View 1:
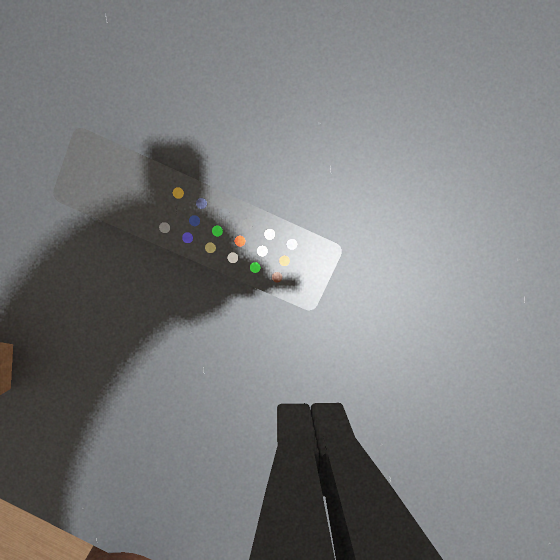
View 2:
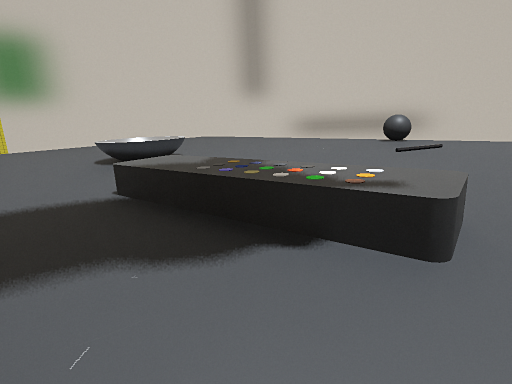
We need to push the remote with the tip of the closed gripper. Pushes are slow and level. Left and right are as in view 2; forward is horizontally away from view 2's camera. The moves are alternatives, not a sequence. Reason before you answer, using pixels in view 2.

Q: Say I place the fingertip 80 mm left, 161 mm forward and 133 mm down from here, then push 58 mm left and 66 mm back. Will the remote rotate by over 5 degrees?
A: Center of mass: (248, 185)
Path: (205, 163) to (90, 184)
Looking along the push, its line passes 84 mm right of the center of mass.
Pushing on the right turns it counterclockwise.
Answer: Yes.

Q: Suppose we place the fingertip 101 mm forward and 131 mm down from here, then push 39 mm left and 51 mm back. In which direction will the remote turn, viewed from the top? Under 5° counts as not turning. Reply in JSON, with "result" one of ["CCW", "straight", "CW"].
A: Center of mass: (248, 185)
Path: (321, 170) to (257, 192)
Looking along the push, its line passes 18 mm left of the center of mass.
Pushing on the left turns it clockwise.
Answer: {"result": "CW"}
